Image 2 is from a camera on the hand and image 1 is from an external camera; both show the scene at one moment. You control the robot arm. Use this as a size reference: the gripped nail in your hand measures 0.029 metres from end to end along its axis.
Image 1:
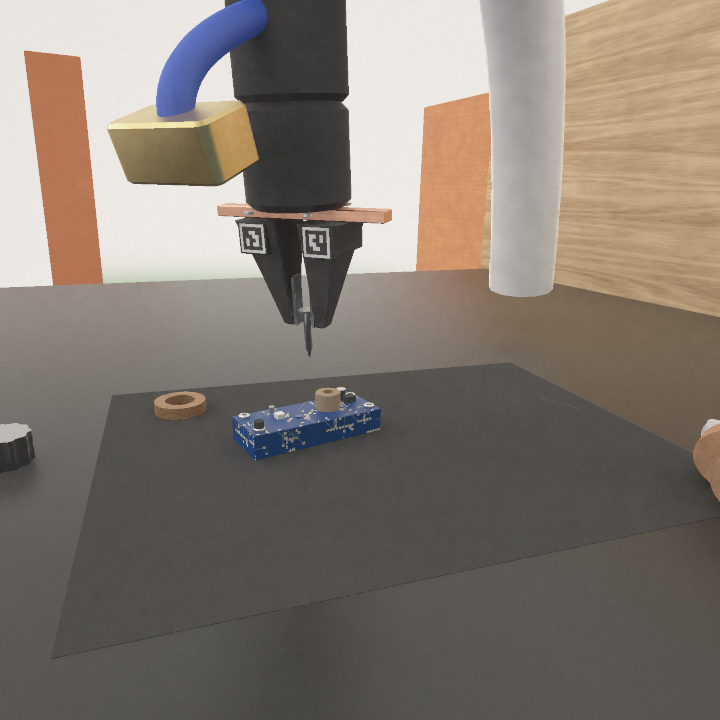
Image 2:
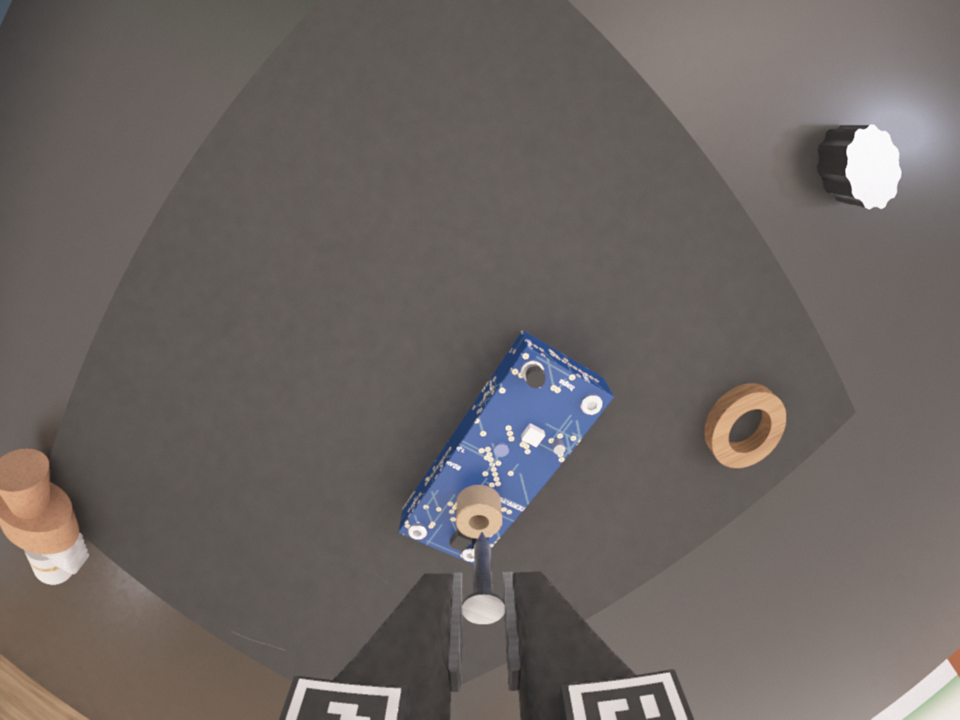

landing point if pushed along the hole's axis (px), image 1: (309, 401)
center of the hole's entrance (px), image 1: (328, 391)
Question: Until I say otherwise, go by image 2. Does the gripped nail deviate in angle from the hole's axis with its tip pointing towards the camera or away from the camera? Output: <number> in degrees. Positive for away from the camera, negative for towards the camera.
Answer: 7
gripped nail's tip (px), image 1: (309, 356)
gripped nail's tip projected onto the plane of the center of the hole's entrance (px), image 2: (481, 471)
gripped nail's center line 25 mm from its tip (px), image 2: (483, 597)
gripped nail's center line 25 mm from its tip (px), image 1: (306, 316)
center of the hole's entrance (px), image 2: (478, 522)
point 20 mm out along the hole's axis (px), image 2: (479, 565)
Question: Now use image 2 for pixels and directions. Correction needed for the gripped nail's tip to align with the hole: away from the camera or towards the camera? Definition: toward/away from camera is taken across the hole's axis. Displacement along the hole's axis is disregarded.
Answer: away
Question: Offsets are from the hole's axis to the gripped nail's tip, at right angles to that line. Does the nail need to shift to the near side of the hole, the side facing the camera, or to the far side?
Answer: far
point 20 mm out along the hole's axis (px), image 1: (328, 361)
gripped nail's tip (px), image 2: (482, 532)
